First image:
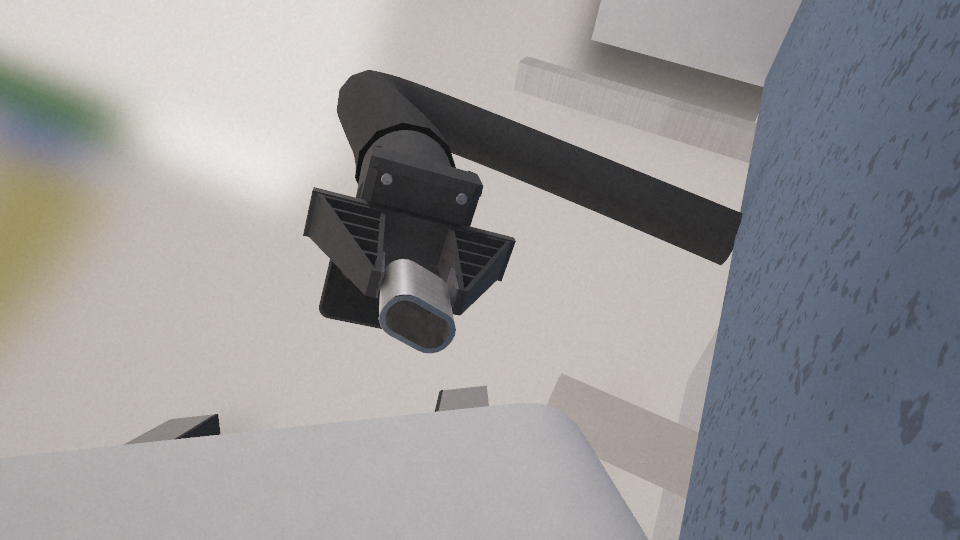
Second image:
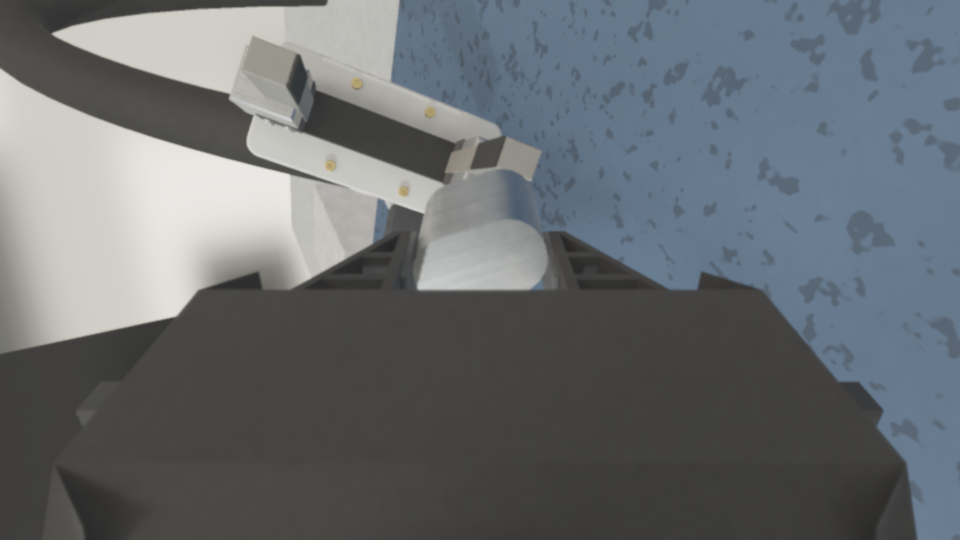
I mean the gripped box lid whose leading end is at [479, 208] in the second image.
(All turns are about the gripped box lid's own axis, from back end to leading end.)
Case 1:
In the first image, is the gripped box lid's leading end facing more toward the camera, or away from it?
toward
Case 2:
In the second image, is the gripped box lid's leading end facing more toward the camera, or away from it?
away
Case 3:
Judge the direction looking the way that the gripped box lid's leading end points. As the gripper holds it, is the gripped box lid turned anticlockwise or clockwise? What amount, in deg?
anticlockwise, 19°
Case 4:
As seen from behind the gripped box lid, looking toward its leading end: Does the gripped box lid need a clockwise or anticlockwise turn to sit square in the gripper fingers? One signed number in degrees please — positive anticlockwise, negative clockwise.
-19
